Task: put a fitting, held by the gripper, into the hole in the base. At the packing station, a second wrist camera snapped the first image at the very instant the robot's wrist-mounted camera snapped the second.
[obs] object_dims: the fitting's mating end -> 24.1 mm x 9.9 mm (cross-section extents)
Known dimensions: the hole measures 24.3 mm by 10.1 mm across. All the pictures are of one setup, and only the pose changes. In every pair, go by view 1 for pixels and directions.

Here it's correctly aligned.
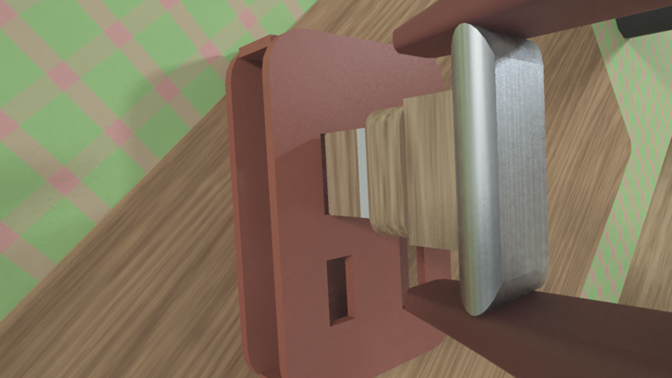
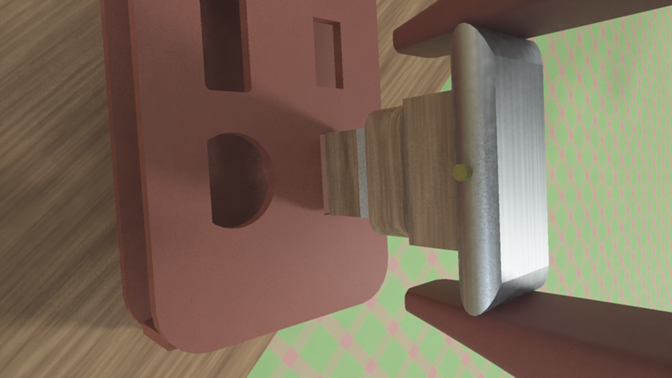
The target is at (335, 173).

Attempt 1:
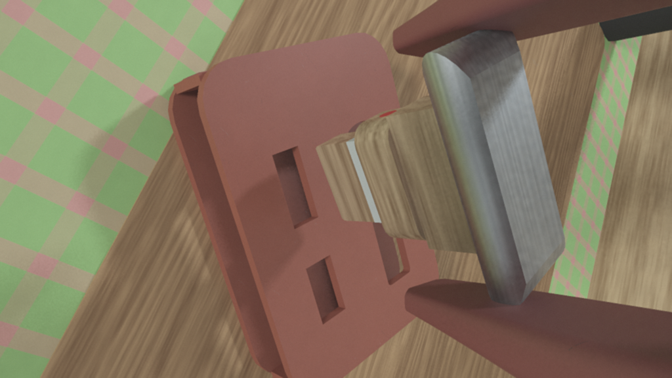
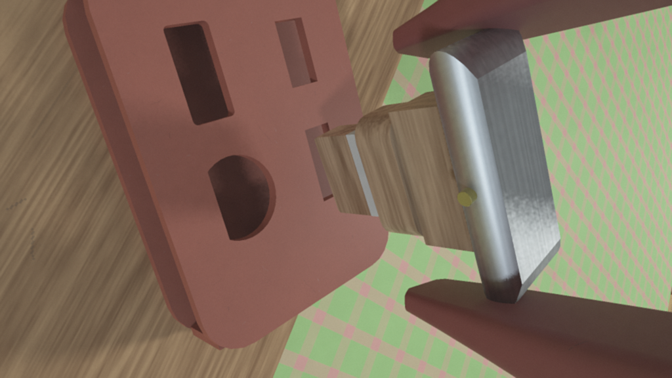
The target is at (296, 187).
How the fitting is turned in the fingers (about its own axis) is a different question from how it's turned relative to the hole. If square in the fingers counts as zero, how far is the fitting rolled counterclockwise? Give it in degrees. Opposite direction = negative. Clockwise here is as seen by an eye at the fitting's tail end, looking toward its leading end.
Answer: 21
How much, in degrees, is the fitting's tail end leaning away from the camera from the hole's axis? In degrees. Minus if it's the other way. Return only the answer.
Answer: 0
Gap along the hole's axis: 13 mm

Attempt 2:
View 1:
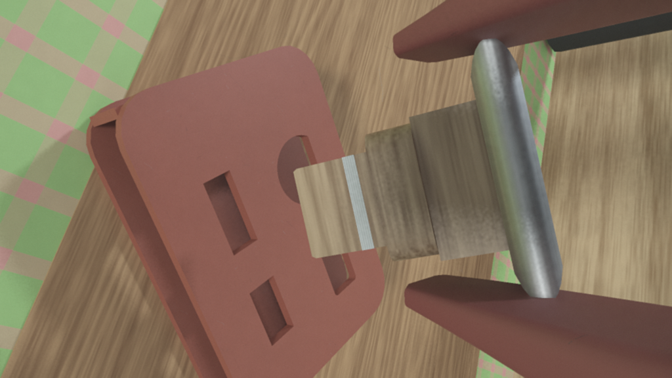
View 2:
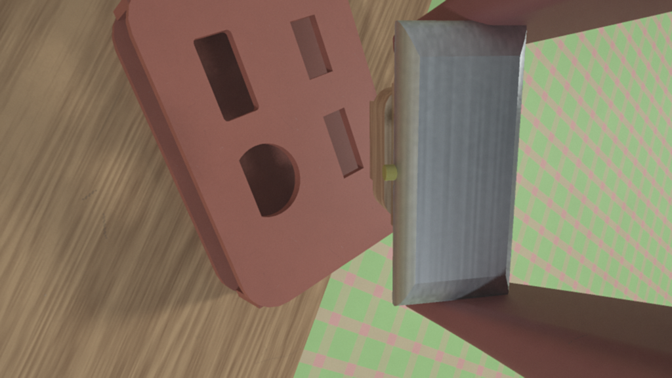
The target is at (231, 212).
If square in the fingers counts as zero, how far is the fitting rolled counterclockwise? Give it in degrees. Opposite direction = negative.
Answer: 0
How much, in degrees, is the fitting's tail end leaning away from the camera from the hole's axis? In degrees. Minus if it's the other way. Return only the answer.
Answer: 24
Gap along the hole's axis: 29 mm

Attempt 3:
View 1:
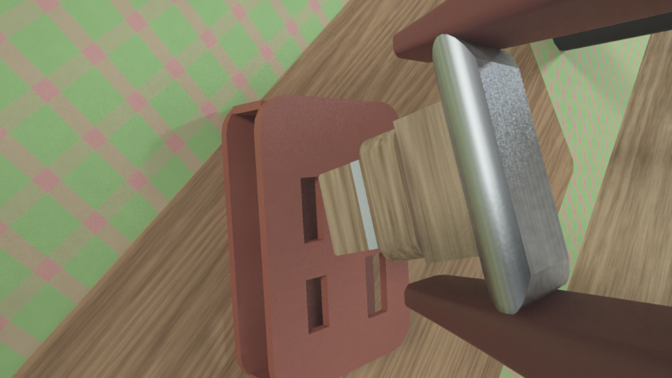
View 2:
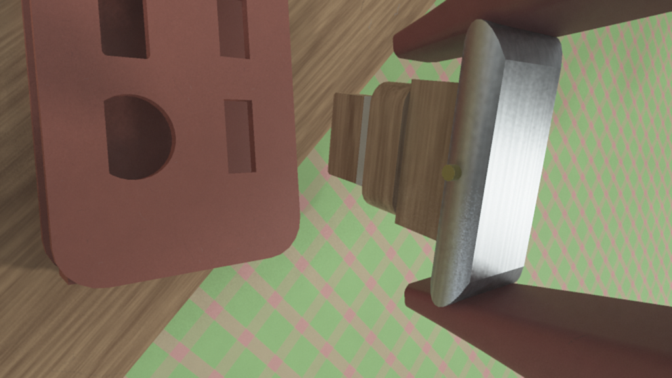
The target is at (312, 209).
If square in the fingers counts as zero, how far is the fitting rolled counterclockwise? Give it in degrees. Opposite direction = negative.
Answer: 0
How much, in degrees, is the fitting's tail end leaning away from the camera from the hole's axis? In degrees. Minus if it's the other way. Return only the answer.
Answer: -1
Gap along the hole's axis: 32 mm

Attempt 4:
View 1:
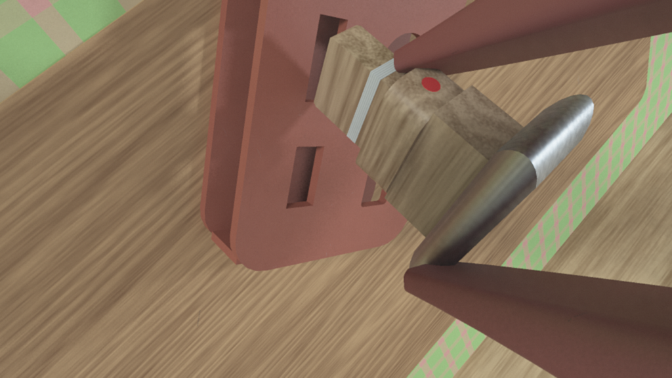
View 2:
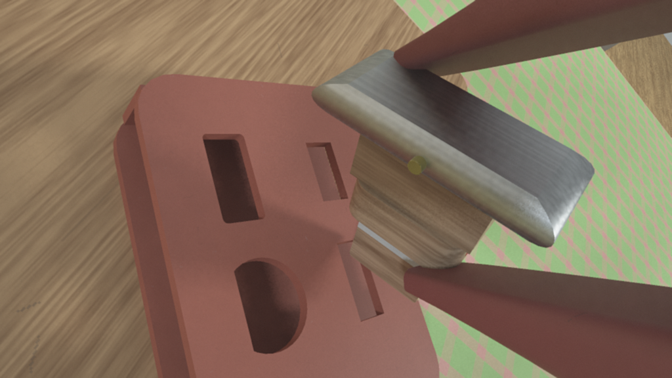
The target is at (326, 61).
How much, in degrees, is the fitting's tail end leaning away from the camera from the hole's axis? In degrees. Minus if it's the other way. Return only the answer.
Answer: 23
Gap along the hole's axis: 9 mm
